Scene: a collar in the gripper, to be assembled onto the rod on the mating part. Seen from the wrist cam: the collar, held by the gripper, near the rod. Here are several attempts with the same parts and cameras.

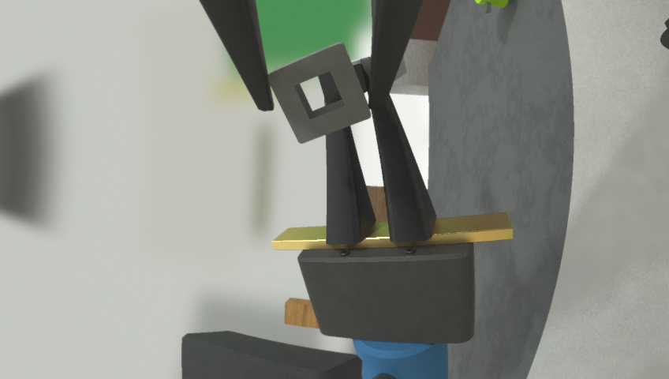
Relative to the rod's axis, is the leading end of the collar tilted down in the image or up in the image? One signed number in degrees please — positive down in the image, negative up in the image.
-11
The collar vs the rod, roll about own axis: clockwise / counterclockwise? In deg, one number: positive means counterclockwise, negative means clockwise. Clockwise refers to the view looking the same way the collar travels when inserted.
5
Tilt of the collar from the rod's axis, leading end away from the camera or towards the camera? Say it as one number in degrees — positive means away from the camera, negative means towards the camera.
16
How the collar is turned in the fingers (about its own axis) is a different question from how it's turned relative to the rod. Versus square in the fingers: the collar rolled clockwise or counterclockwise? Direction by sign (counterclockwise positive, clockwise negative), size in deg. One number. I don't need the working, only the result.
21
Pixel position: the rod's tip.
(336, 86)
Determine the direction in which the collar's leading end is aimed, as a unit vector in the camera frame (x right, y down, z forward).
[0.03, -0.52, 0.85]

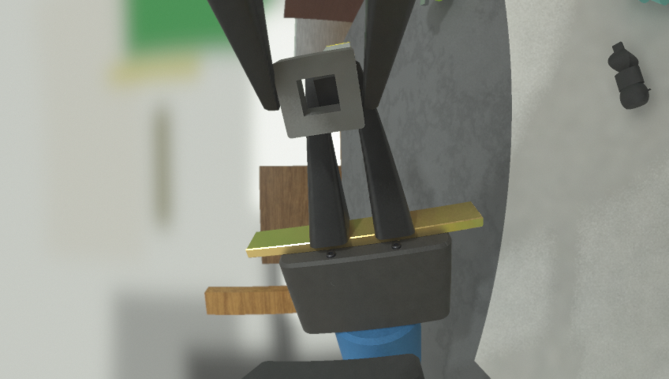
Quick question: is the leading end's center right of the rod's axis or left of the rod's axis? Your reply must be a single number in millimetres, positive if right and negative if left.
-4.8
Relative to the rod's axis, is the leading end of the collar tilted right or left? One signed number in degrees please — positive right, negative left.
1
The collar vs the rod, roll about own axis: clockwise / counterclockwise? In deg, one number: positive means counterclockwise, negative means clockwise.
-2
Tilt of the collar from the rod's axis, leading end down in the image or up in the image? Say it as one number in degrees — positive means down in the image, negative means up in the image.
0
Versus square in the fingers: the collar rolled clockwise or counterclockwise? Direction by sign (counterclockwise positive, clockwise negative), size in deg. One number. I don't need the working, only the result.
9
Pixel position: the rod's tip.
(333, 93)
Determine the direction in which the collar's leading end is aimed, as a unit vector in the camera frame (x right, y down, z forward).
[0.05, -0.51, 0.86]
